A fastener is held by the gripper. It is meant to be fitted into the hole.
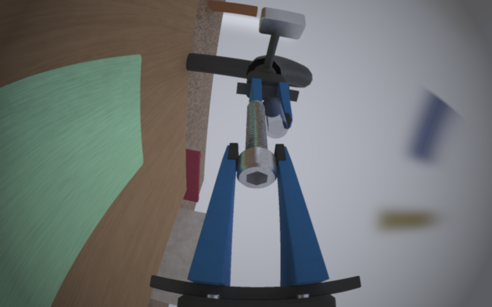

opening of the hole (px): [276, 129]
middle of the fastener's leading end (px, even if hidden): [255, 107]
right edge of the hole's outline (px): [284, 128]
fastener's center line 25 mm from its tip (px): [256, 123]
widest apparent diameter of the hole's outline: 17 px
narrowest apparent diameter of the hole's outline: 14 px
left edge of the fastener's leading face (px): [247, 108]
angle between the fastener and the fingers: 0.0°
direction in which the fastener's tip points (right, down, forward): [0.03, -0.71, 0.70]
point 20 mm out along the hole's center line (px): [278, 140]
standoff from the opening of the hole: 5.3 mm
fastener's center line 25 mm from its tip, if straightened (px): [256, 121]
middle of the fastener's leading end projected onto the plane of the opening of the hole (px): [255, 105]
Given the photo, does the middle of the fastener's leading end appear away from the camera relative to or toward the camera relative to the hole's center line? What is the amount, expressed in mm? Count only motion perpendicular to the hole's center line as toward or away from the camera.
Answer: toward, 29.1 mm
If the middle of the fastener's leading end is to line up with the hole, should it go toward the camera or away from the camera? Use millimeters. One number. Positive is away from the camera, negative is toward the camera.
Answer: 29.1
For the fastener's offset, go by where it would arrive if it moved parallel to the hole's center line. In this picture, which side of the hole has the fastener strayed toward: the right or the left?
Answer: It has strayed toward the left.
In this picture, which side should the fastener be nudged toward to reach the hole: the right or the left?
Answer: It should be nudged toward the right.
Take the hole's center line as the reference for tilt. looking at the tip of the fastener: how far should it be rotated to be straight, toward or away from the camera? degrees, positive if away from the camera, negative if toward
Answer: +5.7°
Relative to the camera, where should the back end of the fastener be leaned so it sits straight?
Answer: Toward the camera
